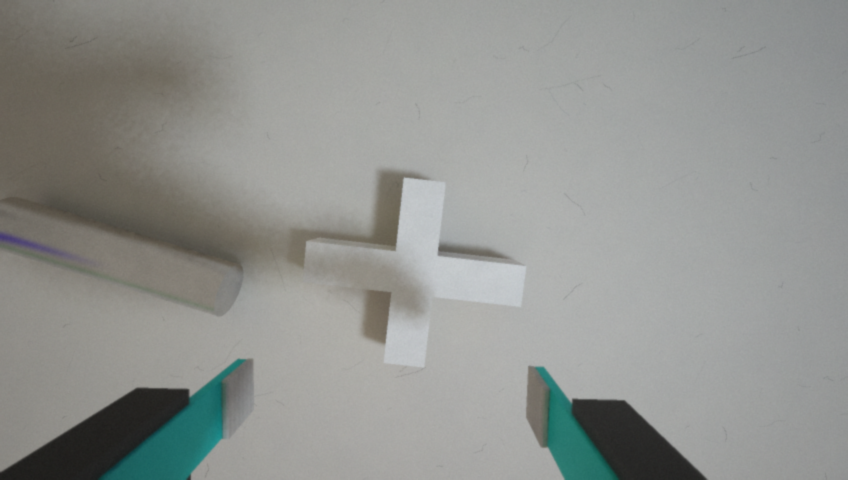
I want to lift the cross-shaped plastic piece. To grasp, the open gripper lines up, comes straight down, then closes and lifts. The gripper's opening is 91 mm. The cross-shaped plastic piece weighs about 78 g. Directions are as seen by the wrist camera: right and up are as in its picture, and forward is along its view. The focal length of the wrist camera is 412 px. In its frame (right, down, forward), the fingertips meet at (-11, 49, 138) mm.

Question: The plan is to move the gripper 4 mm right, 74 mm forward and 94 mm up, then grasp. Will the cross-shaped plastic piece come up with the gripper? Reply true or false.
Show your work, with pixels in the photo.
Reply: Open fingertips: (322, 149) and (499, 154)
Their height above the table: 7 mm
Way in: clear.
Between the pads: nothing. They close 6 mm to the side of it.
Answer: false

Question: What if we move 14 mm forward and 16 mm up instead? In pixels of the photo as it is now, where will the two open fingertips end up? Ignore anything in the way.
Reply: (269, 328) and (517, 334)

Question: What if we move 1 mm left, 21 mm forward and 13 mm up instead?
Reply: (275, 332) and (511, 338)

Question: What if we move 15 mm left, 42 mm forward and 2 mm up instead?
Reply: (258, 345) and (467, 351)

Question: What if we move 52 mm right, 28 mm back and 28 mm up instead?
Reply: (406, 314) and (749, 323)

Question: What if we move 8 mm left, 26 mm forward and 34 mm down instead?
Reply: (260, 445) and (489, 451)

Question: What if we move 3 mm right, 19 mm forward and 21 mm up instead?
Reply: (282, 311) and (521, 317)

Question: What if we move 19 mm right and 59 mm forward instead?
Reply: (345, 340) and (536, 345)

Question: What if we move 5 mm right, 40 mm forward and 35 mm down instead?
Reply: (305, 433) and (516, 438)
